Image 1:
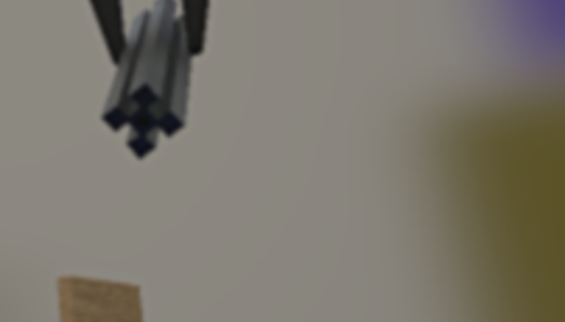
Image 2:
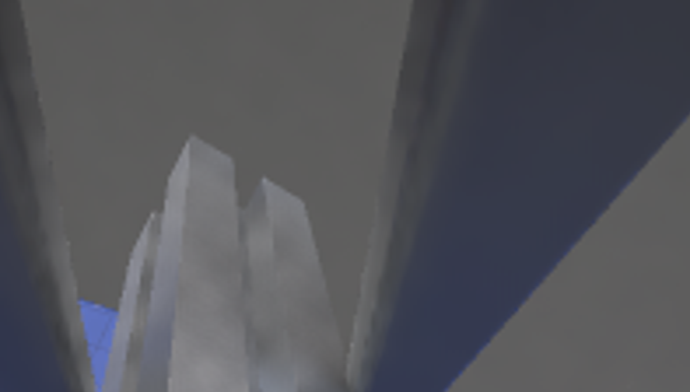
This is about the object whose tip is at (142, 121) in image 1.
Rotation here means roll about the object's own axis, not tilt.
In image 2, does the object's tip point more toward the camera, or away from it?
Away

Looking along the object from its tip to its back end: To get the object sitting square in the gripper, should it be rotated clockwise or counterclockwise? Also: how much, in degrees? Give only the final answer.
Clockwise, 30 degrees

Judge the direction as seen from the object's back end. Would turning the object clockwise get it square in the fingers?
No
